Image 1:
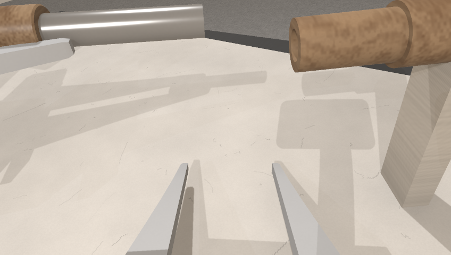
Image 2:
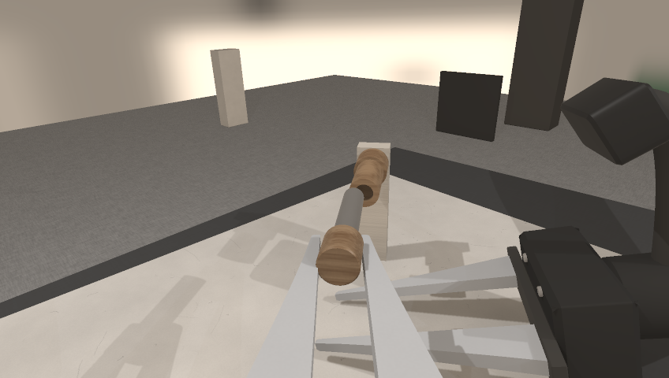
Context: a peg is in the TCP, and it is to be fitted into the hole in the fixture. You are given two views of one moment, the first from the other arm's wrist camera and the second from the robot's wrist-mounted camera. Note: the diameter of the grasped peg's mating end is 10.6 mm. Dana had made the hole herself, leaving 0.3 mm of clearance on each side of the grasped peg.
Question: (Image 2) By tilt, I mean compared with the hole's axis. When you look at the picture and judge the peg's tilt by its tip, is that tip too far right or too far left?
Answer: The tip is too far left.

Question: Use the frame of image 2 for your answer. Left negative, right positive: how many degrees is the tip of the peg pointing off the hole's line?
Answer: -3°

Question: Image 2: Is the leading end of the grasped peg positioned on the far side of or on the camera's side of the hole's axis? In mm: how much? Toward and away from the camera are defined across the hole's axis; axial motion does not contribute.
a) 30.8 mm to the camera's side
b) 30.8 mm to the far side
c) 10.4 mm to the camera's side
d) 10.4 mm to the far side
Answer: c

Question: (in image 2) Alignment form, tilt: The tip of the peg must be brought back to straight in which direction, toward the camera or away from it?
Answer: The tip must be brought back 5° toward the camera.
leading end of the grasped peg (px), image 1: (203,21)
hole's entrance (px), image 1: (294,45)
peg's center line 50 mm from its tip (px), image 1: (45,31)
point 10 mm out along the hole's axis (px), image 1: (265,48)
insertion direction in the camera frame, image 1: [0.99, -0.10, -0.02]
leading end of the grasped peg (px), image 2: (353,197)
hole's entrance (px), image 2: (363,193)
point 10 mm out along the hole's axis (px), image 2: (361,200)
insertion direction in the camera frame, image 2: [0.19, -0.40, 0.89]
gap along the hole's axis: 30.0 mm
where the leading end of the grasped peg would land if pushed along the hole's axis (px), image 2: (361,175)
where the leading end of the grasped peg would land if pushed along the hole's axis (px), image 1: (294,11)
